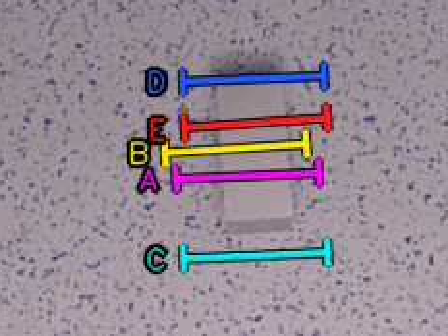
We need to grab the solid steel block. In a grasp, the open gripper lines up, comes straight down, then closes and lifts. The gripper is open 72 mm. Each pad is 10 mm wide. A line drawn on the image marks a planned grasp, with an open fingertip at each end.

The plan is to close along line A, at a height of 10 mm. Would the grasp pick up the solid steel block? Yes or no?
Yes
